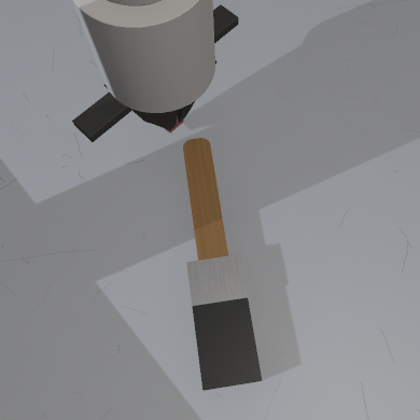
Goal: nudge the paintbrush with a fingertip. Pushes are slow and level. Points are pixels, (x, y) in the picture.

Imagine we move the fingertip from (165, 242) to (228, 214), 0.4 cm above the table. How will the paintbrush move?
It slides, and turns clockwise by about 25° (seen from above).

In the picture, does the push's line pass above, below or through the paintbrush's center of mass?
Above it

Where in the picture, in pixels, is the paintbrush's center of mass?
(214, 265)
